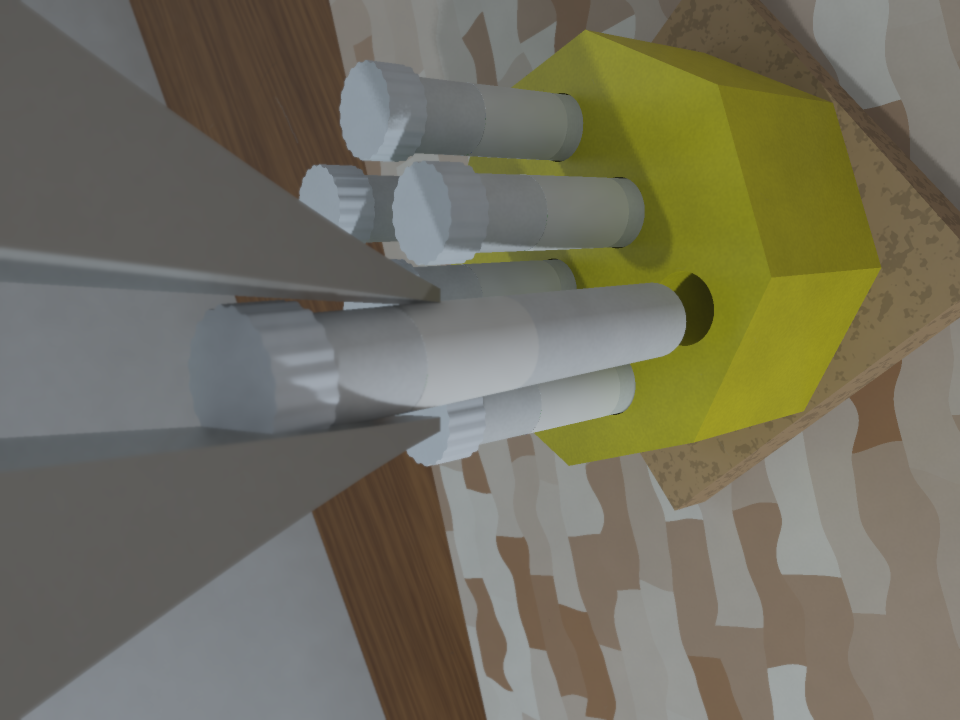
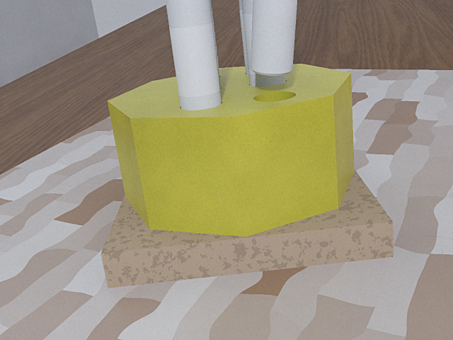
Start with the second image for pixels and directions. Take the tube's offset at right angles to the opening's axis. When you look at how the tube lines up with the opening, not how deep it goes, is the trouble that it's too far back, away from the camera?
No
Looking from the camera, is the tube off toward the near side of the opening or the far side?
Near side
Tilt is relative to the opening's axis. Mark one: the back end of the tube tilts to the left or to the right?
right
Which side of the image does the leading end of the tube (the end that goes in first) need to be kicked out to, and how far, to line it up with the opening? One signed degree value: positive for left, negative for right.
-7.7°
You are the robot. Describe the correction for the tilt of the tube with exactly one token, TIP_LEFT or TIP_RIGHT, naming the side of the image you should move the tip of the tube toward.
TIP_RIGHT
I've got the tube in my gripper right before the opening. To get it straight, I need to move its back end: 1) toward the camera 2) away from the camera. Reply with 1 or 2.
2
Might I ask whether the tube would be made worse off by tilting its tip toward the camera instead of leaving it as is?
No
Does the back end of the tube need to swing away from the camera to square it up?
Yes
